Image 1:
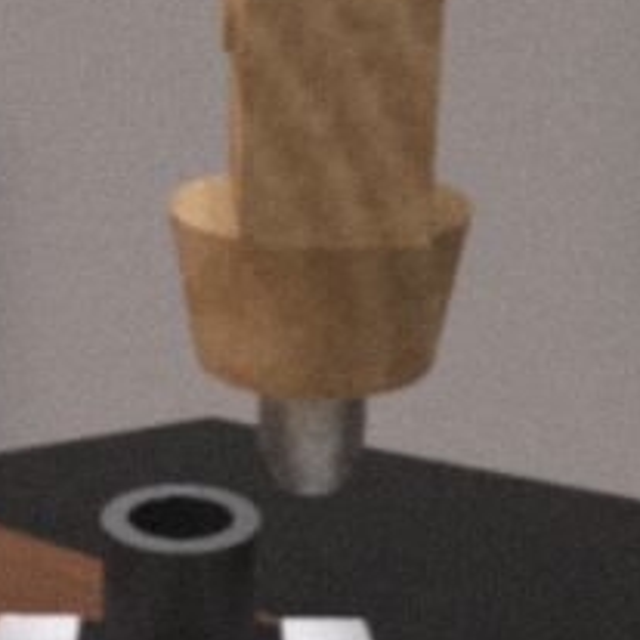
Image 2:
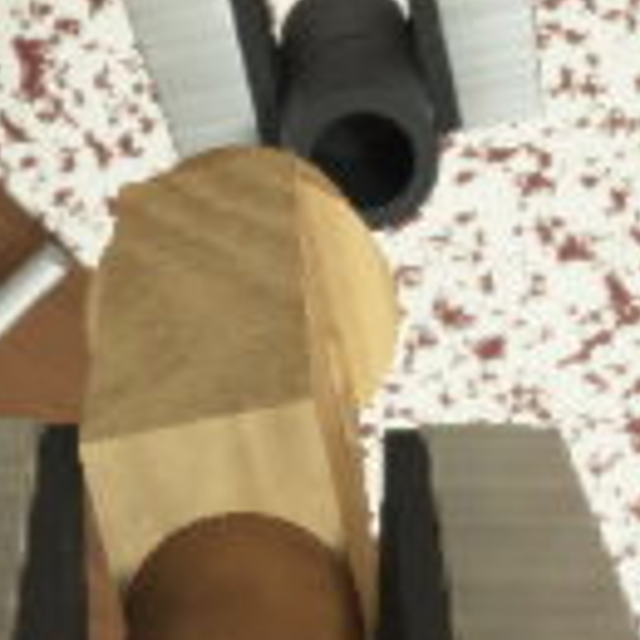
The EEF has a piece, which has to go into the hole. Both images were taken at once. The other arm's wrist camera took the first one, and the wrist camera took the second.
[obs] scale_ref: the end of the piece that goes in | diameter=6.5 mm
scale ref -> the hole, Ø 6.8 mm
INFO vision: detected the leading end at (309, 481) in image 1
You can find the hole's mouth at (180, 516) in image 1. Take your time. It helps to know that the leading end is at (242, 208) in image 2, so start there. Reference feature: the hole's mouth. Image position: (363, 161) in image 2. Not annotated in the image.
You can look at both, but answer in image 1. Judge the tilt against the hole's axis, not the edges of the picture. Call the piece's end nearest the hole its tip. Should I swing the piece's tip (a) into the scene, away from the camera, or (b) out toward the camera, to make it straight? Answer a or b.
b
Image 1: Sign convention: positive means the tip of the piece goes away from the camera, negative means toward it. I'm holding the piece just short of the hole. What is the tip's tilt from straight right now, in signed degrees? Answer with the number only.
4
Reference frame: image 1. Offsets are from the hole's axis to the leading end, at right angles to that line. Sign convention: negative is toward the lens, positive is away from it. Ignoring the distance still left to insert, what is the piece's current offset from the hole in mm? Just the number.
1.0
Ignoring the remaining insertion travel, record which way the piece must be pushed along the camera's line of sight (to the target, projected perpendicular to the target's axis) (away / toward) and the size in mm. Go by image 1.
Toward, 1.0 mm
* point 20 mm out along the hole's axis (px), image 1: (182, 198)
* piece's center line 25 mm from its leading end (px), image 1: (322, 73)
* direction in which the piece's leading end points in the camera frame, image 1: [0.02, 0.93, 0.36]
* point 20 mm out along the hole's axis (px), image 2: (383, 300)
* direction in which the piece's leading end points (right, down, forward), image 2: [0.05, -0.25, 0.97]
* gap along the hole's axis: 2.2 mm
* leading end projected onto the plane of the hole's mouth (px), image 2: (242, 194)
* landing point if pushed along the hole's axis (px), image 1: (308, 514)
